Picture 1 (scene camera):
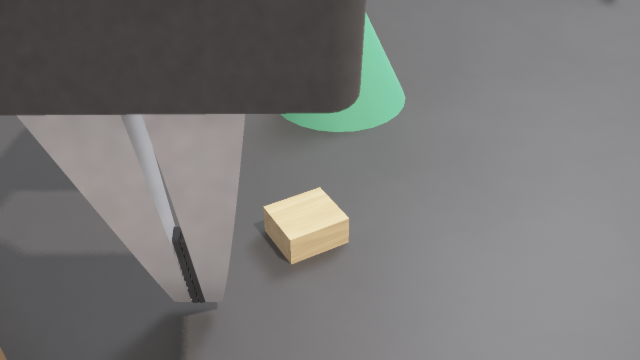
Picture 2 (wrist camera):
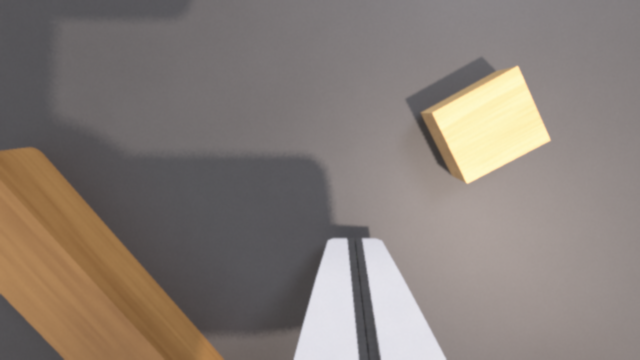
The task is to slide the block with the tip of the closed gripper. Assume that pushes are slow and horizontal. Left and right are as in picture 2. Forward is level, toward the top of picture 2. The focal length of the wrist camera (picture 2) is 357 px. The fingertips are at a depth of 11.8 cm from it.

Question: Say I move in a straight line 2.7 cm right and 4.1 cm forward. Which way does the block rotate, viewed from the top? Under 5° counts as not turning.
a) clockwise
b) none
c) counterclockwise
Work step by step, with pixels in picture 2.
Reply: The push goes from [354, 243] to [443, 118].
In picture 2, it goes mostly up.
The center of mass is at [482, 125].
The push's line passes left of the center of mass.
Pushing up, left of the center of mass, turns it clockwise.
Answer: a

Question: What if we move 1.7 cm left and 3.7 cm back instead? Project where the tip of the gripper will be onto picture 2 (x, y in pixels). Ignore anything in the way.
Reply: [303, 343]

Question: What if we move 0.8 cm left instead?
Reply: [328, 243]
